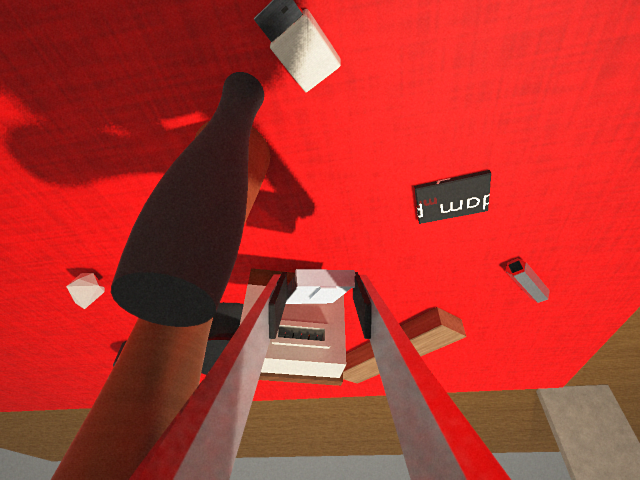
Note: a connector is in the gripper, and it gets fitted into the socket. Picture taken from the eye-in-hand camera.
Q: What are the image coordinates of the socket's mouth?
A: [301, 332]
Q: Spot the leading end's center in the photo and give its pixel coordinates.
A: [308, 296]
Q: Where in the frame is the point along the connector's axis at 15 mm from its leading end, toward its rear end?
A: [318, 287]
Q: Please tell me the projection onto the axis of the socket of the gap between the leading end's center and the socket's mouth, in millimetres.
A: 25.9 mm
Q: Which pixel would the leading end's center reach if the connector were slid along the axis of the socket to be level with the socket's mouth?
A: [302, 323]
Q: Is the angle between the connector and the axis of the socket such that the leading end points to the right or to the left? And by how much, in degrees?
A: Left, 12 degrees
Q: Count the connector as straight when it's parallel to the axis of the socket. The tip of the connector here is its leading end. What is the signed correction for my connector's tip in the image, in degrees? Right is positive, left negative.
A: 12°
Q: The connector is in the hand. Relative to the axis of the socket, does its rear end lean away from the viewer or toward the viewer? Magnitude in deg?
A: Toward, 13 degrees
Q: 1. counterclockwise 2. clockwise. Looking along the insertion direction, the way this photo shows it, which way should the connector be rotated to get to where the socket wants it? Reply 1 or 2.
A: 2
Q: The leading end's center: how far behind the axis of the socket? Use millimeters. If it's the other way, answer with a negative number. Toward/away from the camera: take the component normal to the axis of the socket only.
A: 5.3
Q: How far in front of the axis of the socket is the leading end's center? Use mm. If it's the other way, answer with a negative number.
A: -5.3
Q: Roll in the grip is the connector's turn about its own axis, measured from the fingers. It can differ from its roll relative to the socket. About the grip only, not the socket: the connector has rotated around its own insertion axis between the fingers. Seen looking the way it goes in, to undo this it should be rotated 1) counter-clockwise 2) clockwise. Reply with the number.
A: 2
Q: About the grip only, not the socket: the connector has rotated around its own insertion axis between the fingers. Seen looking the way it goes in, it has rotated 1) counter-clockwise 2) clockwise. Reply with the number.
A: 1
